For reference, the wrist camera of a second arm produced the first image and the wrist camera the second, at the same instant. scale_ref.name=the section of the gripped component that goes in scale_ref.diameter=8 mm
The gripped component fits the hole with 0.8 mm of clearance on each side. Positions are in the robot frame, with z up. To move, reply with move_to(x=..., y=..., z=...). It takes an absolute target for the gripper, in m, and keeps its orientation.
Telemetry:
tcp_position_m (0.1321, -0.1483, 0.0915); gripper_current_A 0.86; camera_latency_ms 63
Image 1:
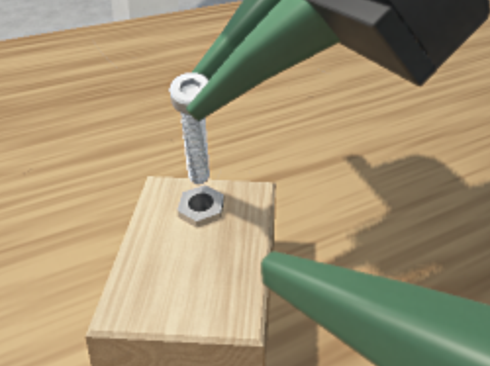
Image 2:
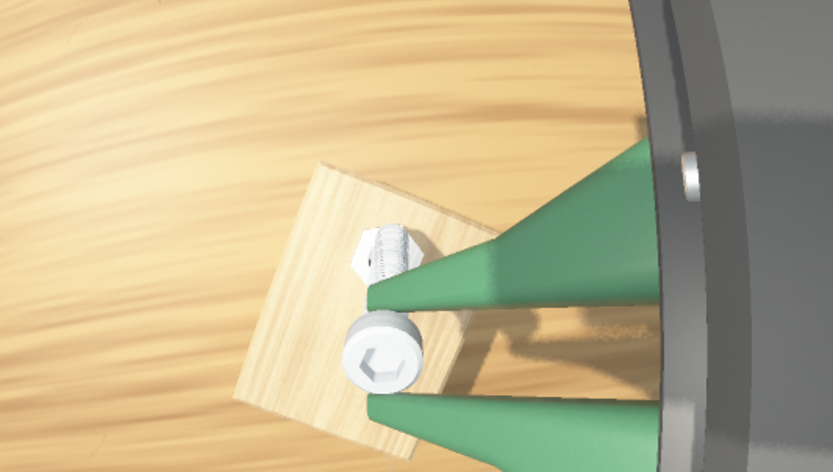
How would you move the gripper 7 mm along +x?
move_to(x=0.1391, y=-0.1483, z=0.0915)
